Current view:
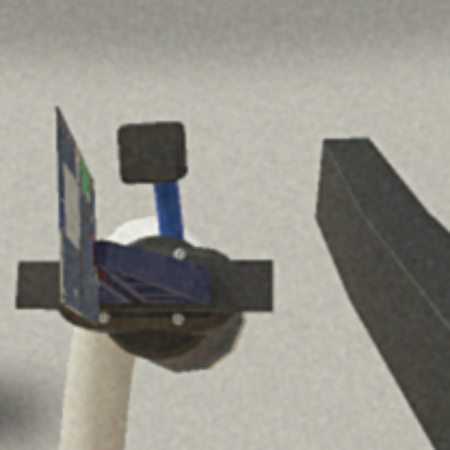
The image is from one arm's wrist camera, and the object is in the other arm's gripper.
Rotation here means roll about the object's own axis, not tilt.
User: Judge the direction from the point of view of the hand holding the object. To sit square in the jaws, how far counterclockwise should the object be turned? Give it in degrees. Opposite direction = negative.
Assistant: 4
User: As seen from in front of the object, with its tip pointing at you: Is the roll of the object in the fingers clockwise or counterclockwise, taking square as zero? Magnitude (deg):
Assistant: counterclockwise, 4°
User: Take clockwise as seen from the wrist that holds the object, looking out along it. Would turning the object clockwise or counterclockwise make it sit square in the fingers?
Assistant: counterclockwise
